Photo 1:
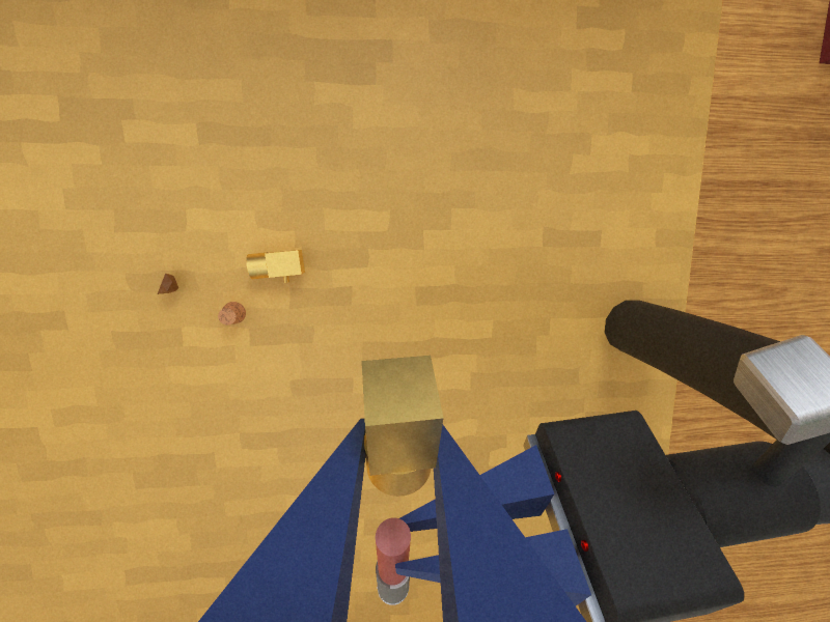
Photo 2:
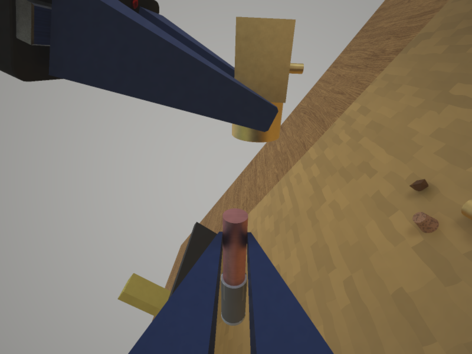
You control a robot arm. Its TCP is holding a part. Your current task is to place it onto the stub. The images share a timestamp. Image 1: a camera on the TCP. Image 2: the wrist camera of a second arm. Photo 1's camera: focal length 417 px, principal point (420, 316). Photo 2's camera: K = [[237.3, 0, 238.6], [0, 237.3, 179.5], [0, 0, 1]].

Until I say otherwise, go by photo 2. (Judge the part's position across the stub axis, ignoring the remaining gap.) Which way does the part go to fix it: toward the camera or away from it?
Away from the camera, 3.2 mm.
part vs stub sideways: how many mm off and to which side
10.3 mm, right
